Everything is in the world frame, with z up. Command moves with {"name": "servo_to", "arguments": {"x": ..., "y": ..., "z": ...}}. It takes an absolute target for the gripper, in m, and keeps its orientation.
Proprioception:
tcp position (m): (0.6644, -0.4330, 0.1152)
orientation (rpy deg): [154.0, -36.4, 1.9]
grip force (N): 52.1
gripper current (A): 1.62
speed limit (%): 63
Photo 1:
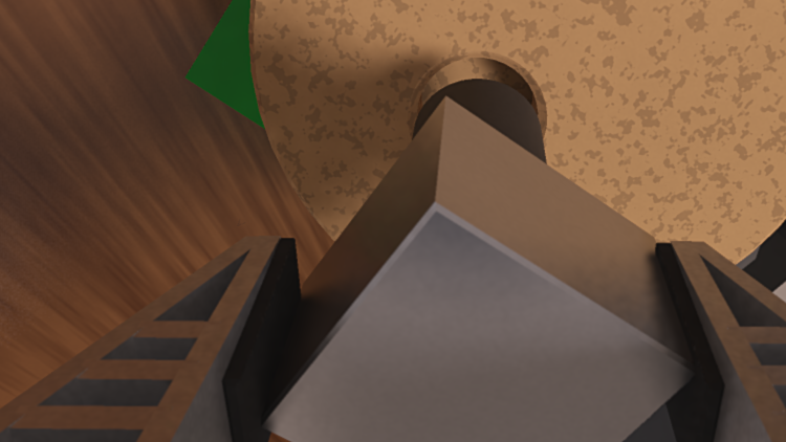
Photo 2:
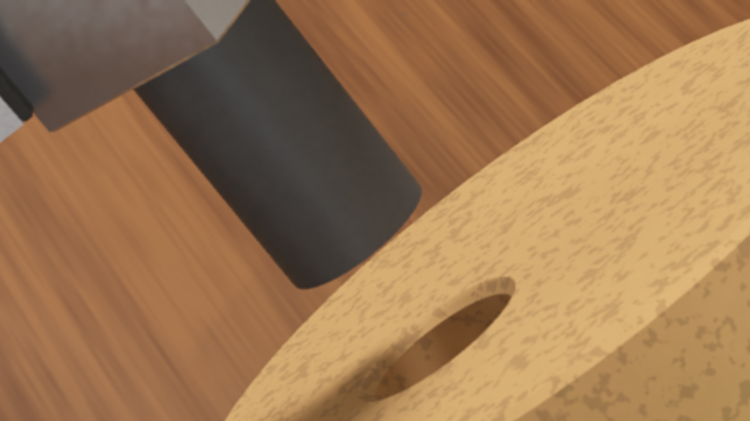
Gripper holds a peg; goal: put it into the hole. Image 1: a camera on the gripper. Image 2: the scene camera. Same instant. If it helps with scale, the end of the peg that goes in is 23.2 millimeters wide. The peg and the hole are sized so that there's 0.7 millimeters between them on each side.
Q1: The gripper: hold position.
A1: {"name": "servo_to", "arguments": {"x": 0.6644, "y": -0.4330, "z": 0.1152}}
